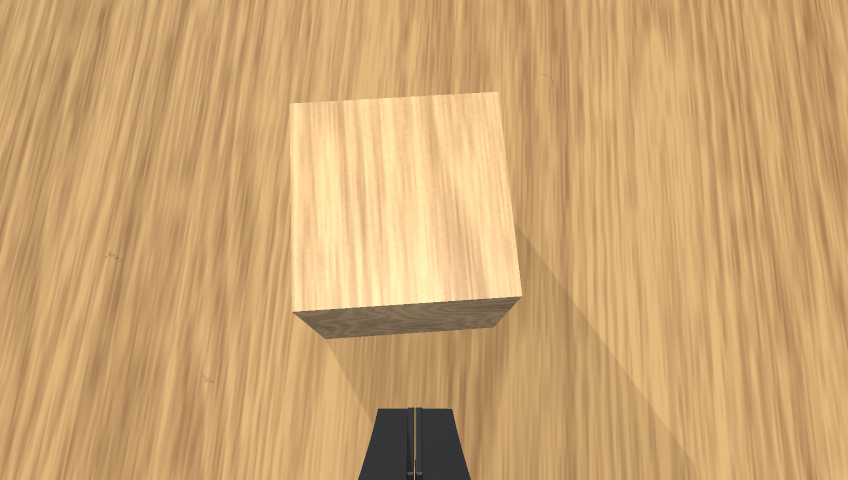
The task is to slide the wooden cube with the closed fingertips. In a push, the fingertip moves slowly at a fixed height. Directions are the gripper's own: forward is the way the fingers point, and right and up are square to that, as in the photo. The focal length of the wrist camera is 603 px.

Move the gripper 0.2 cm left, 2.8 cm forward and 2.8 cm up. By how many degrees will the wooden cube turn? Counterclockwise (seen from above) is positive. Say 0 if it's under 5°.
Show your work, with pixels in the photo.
The push goes from (415, 419) to (407, 248).
In the photo, it goes mostly up.
The center of mass is at (403, 228). Projected to the push's height, it's at (402, 215).
The push's line passes through the center of mass.
Pushing up, through the center of mass, slides it with almost no turn.
Answer: 0
